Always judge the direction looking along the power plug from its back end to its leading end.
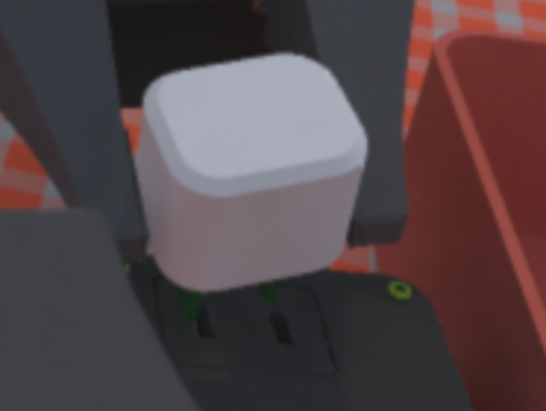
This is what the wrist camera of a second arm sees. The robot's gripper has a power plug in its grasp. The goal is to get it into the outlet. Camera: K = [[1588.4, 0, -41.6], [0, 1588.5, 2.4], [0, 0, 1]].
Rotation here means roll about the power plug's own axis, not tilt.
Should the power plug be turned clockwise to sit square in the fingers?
yes
